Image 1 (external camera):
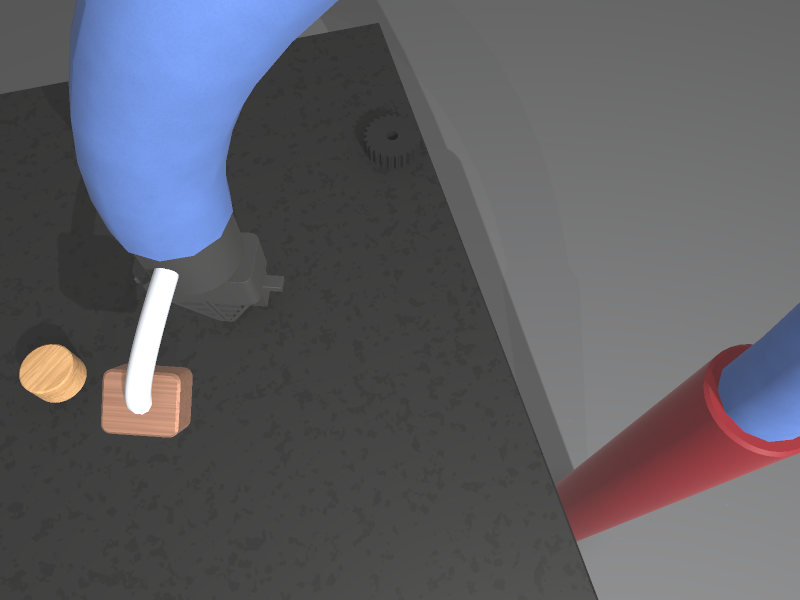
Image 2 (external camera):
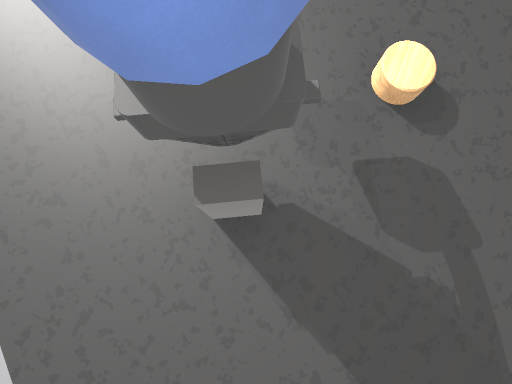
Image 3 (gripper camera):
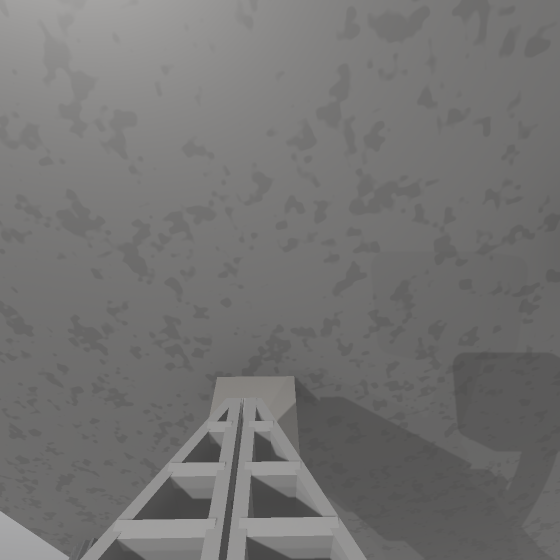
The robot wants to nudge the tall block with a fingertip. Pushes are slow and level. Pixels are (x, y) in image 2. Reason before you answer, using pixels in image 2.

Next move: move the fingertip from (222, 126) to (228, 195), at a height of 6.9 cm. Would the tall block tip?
Center of mass: (232, 194)
The push is 6.9 cm up, and the edge of the base is 1.0 cm past the center of mass.
Tipping takes table friction over about 0.1, and most tables have more.
Answer: Yes.
